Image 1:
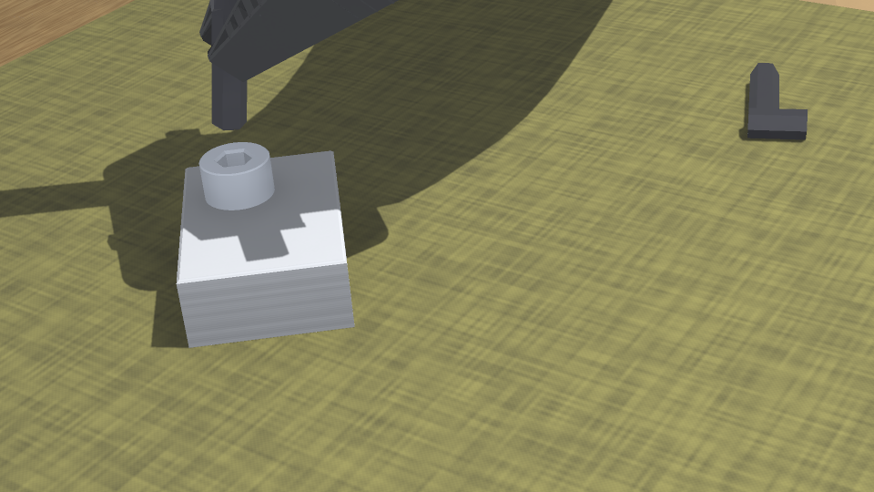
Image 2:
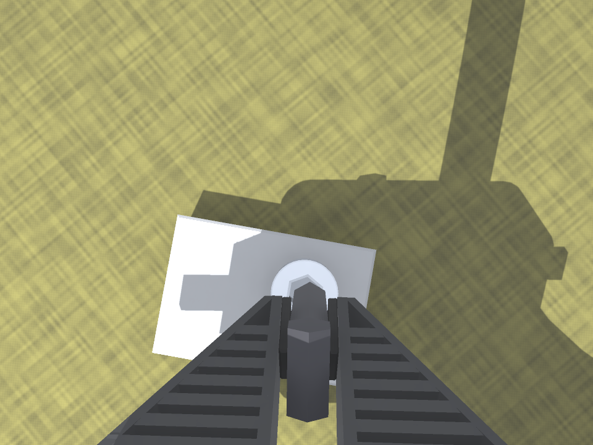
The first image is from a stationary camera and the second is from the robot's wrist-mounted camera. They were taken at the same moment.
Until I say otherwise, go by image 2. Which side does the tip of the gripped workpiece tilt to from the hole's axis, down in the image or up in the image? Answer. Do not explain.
Up
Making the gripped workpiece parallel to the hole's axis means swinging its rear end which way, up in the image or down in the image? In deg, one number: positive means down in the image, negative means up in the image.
-8.6
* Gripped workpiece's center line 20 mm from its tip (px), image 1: (229, 58)
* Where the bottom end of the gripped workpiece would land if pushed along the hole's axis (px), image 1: (234, 155)
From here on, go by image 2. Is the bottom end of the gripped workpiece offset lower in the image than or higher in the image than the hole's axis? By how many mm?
0.3 mm lower
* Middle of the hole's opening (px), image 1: (234, 157)
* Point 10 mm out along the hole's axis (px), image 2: (304, 297)
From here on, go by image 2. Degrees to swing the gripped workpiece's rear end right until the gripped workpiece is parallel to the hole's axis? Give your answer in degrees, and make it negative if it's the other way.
1.5
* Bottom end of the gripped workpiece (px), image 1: (229, 124)
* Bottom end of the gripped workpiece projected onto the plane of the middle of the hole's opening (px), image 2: (308, 294)
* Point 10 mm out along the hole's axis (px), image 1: (228, 126)
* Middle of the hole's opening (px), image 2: (304, 293)
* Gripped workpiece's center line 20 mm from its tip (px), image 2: (309, 320)
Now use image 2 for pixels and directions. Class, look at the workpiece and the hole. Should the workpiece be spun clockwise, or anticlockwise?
clockwise
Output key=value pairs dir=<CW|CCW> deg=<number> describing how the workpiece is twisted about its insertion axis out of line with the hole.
dir=CCW deg=9.0
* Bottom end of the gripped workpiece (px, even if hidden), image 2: (309, 298)
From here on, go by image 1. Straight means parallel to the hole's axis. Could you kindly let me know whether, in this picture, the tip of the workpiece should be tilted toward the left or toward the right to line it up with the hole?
The tip should be tilted toward the right.
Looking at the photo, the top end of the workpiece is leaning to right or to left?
right
